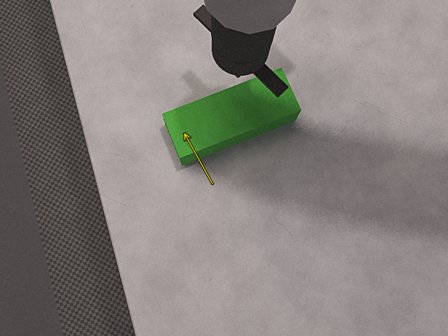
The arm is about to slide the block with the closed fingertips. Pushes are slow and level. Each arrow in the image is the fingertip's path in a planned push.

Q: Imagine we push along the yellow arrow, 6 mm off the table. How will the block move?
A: It slides, and turns clockwise by about 30° (seen from above).
